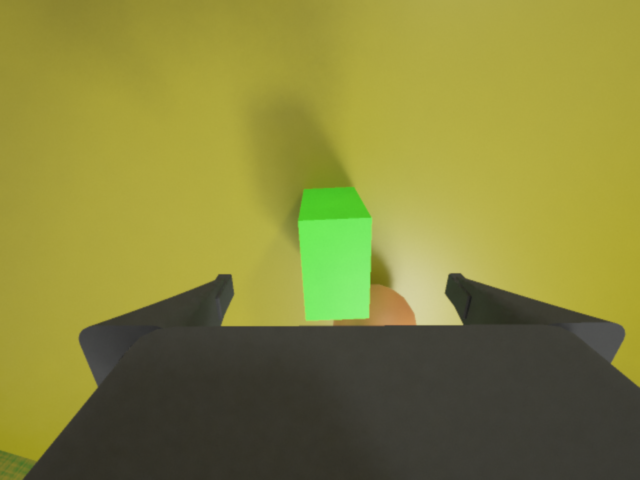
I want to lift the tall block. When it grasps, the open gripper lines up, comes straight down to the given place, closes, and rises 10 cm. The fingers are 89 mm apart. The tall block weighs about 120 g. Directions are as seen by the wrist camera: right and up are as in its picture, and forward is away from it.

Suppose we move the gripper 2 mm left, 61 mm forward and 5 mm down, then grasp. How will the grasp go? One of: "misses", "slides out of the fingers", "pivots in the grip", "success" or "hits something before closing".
success

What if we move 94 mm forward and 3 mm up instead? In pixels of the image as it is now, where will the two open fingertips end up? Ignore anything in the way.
(271, 260) and (390, 260)

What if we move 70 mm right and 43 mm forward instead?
(380, 272) and (535, 271)

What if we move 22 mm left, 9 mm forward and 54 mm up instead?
(191, 161) and (389, 161)

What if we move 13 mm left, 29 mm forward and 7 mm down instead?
(224, 290) and (395, 289)

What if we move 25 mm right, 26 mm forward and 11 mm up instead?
(297, 254) and (470, 254)

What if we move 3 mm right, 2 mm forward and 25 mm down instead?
(242, 343) and (450, 341)

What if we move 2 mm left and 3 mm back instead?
(226, 285) and (444, 284)

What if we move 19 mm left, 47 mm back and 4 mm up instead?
(101, 299) and (452, 297)
